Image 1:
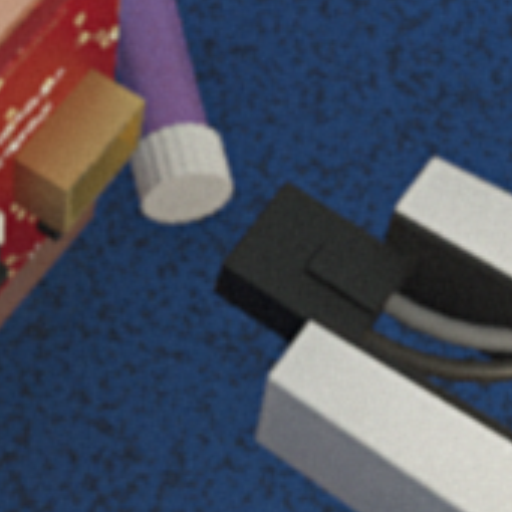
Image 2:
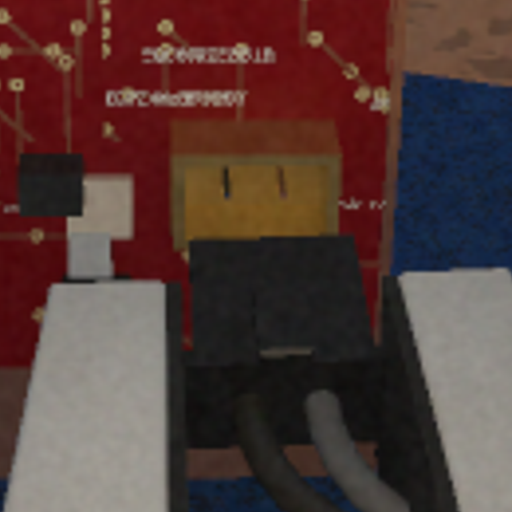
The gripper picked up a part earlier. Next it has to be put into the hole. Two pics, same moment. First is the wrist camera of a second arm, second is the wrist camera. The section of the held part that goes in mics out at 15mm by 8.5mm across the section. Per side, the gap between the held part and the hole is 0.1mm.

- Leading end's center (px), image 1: (248, 235)
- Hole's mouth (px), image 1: (104, 168)
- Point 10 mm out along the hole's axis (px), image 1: (166, 206)
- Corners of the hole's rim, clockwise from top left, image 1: (138, 111), (135, 147), (70, 223), (72, 189)
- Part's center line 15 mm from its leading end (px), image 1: (348, 300)
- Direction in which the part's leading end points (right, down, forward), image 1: [-0.79, -0.55, 0.27]
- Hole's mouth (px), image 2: (256, 202)
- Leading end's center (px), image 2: (270, 273)
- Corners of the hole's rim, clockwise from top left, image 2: (184, 166), (329, 165), (326, 237), (184, 239)
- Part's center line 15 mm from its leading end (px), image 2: (282, 374)
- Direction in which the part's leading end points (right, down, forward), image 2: [-0.03, -0.45, 0.89]
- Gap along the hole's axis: 22.4 mm
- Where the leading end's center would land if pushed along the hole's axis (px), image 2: (257, 162)
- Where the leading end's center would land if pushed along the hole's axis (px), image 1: (106, 148)

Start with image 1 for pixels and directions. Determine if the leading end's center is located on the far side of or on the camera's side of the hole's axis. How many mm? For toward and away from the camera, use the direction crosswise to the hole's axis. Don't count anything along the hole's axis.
Camera's side, 4.2 mm

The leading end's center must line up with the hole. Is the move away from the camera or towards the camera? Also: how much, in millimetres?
Away, 4.2 mm

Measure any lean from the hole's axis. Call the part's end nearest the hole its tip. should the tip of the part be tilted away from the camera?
yes

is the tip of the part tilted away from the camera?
no

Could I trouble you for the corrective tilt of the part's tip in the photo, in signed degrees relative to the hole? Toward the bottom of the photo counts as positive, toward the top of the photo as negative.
+1.9°

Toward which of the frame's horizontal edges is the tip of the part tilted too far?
Toward the top edge

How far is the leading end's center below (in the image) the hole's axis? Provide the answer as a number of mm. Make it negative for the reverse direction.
-2.3

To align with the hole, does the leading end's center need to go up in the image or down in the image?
Down
